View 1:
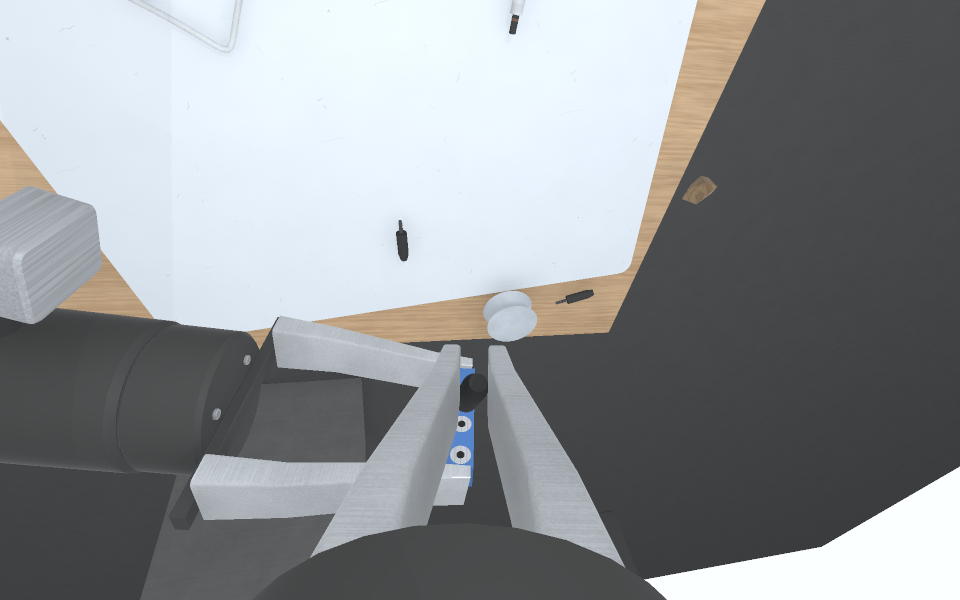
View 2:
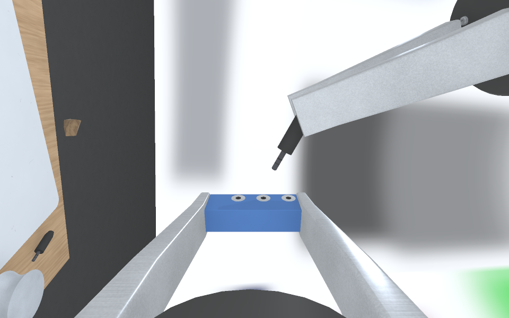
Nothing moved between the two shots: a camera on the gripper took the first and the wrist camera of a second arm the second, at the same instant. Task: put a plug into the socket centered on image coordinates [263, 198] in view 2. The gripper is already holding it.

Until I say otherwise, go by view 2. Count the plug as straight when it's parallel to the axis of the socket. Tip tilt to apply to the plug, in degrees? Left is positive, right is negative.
-28°
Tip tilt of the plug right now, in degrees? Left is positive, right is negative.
+28°
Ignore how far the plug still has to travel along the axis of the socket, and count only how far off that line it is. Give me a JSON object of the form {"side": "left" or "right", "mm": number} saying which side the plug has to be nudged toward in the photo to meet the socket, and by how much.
{"side": "left", "mm": 6.4}
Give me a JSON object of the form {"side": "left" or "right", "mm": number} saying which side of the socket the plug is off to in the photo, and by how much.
{"side": "right", "mm": 6.4}
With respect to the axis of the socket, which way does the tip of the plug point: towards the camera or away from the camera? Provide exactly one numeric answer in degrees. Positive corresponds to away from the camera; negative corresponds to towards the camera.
-9
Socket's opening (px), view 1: (461,423)
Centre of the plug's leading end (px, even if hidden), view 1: (461,406)
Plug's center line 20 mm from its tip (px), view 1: (467,397)
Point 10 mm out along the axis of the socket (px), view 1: (462,410)
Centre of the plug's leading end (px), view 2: (273,169)
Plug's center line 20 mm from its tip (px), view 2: (288,143)
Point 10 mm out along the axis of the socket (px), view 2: (263,184)
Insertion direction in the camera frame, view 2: [0.00, 0.95, 0.32]
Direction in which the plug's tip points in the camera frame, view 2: [-0.48, 0.86, 0.17]
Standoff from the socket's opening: 21.2 mm
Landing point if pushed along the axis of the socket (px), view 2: (272,198)
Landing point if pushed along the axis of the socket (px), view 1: (460,434)
